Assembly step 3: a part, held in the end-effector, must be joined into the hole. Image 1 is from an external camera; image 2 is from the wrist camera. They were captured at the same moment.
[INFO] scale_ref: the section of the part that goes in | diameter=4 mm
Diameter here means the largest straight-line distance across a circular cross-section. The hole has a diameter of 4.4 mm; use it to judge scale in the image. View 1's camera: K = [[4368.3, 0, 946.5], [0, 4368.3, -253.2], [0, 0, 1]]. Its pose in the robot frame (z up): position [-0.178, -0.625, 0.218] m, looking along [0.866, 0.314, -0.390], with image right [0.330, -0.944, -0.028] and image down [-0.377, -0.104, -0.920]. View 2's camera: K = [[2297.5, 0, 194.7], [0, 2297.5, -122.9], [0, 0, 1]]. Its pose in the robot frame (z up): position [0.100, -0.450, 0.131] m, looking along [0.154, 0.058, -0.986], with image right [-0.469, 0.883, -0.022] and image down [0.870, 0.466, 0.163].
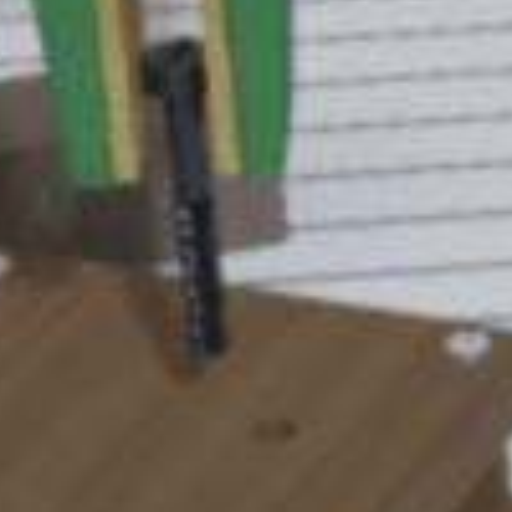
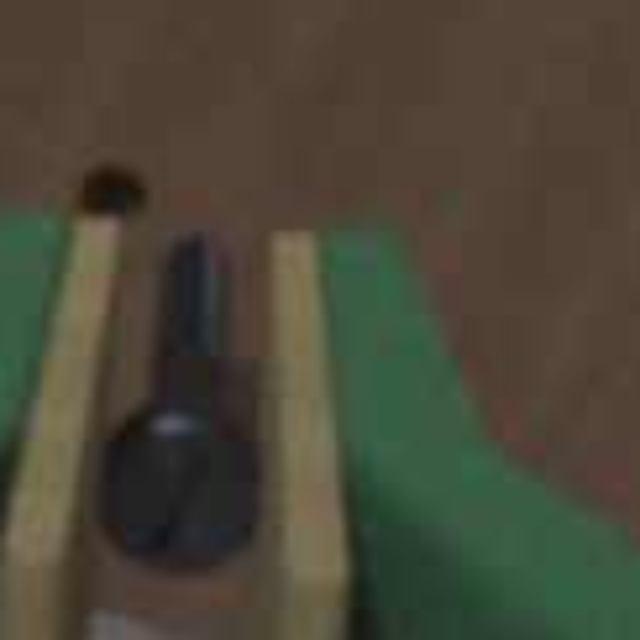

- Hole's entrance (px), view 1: (274, 430)
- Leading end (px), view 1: (209, 348)
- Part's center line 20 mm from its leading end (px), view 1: (189, 165)
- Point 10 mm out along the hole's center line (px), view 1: (264, 341)
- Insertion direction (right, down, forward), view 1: [0.03, 0.92, 0.39]
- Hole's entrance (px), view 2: (112, 198)
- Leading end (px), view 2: (195, 265)
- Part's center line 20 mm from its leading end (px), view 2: (186, 398)
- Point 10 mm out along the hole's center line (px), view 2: (102, 250)
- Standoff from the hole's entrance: 9 mm
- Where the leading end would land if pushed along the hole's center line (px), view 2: (198, 217)
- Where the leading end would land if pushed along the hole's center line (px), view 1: (218, 430)

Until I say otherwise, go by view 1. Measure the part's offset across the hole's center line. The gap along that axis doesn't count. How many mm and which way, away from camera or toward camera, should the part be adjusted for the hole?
1 mm toward the camera.

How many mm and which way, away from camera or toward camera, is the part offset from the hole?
1 mm away from the camera.

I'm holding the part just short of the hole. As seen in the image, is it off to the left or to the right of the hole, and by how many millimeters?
To the left, 5 mm

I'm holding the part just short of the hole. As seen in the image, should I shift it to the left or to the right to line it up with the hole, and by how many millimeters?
To the right, 5 mm
